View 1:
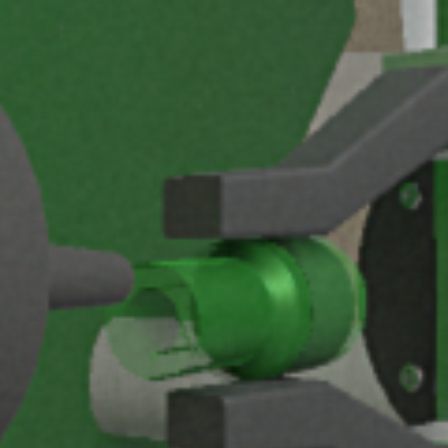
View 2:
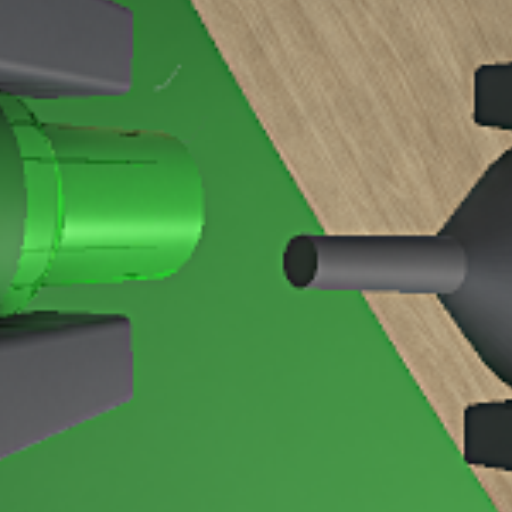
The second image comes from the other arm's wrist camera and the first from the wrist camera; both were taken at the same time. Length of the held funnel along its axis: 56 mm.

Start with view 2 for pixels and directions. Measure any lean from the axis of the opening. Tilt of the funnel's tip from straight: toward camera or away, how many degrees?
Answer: Away, 10°

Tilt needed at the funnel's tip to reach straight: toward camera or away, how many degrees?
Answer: Toward, 10°

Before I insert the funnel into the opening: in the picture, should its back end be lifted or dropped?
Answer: Lifted

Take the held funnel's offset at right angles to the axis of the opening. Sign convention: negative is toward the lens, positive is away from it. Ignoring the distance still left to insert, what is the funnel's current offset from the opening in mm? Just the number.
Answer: -6

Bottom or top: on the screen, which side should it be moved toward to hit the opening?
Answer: top

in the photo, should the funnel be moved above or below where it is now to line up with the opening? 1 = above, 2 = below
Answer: 1
